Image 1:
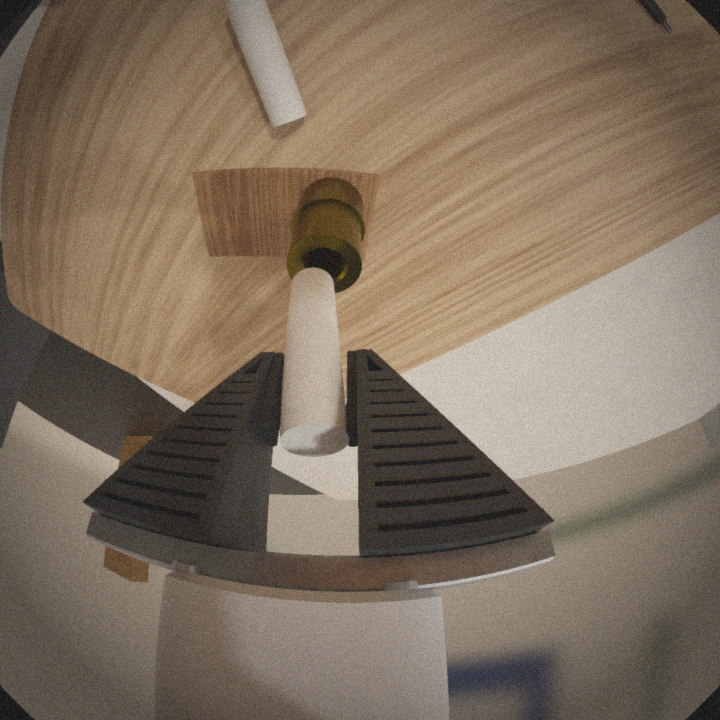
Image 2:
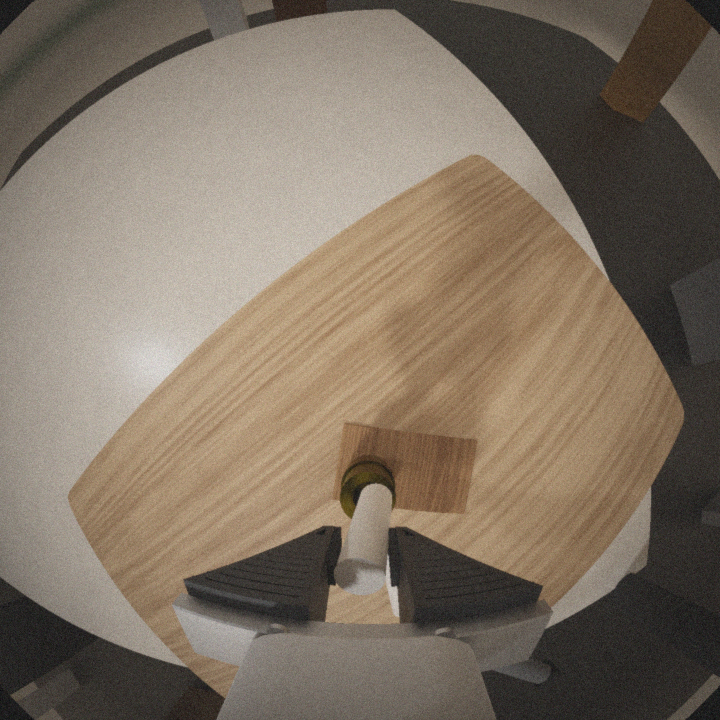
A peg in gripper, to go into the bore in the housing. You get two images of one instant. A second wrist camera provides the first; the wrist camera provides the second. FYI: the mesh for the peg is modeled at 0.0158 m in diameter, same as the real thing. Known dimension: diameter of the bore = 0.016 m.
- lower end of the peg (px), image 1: (312, 286)
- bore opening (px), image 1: (323, 266)
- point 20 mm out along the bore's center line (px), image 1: (320, 302)
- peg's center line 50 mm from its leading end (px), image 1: (313, 394)
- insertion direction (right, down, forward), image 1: [-0.02, -0.82, 0.57]
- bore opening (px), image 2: (367, 498)
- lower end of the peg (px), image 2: (376, 498)
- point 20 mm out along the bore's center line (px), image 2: (367, 510)
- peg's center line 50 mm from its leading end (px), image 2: (364, 553)
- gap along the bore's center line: 8.1 mm
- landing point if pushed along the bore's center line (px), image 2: (375, 494)
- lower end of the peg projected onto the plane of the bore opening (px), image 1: (314, 272)
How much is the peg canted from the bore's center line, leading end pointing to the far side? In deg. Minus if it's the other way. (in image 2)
-8.0
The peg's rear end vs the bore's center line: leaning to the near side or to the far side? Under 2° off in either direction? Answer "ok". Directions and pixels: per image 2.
far side
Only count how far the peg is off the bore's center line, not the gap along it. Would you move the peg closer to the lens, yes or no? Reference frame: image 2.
No
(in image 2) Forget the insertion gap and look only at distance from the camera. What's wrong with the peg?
Too close to the camera.
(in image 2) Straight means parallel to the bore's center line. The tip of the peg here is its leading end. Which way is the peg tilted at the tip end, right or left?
Right
